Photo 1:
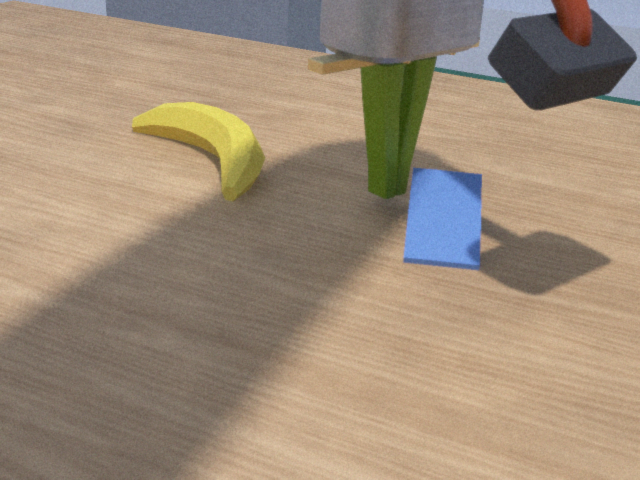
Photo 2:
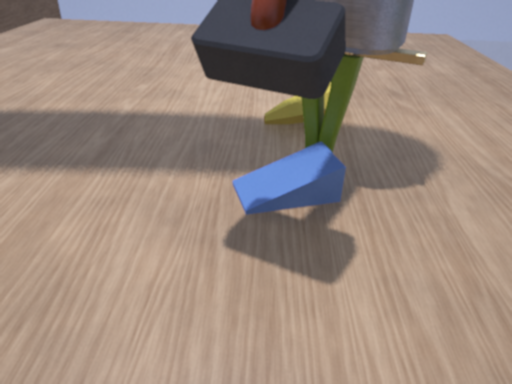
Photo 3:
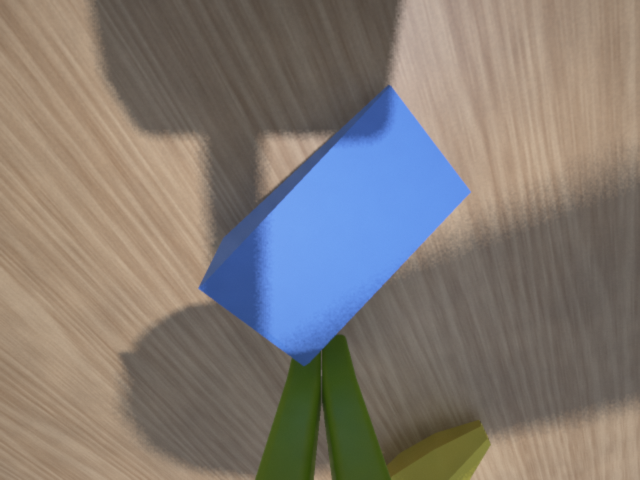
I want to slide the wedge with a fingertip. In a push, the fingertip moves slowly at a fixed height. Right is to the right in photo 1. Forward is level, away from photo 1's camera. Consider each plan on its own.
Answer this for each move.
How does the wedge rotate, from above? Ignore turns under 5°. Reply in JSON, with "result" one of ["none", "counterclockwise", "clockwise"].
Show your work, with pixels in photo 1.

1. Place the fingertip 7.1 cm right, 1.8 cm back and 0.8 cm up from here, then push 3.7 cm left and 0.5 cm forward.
Center of mass: (443, 216)
Path: (518, 197) to (450, 190)
Looking along the push, its line passes 2.1 cm right of the center of mass.
Pushing on the right turns it counterclockwise.
Answer: {"result": "counterclockwise"}

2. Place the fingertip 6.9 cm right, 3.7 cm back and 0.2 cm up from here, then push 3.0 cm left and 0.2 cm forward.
Center of mass: (443, 216)
Path: (521, 220) to (464, 216)
Looking along the push, its line passes 0.1 cm left of the center of mass.
That leaves almost no lever to turn it.
Answer: {"result": "none"}

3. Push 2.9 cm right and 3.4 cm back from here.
Center of mass: (443, 216)
Path: (386, 191) to (445, 219)
The line of the push goes through the center of mass.
The fingertip meets that side 42° from head-on, so it slides along it, and the force ends up left of the center of mass.
That turns it clockwise.
Answer: {"result": "clockwise"}

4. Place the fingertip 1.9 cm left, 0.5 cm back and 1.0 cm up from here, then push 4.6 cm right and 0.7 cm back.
Center of mass: (443, 216)
Path: (355, 177) to (437, 185)
Looking along the push, its line passes 2.1 cm left of the center of mass.
Pushing on the left turns it clockwise.
Answer: {"result": "clockwise"}

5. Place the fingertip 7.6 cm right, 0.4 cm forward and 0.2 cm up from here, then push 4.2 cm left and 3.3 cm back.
Center of mass: (443, 216)
Path: (517, 190) to (453, 211)
The line of the push goes through the center of mass.
The fingertip meets that side 38° from head-on, so it slides along it, and the force ends up right of the center of mass.
That turns it counterclockwise.
Answer: {"result": "counterclockwise"}
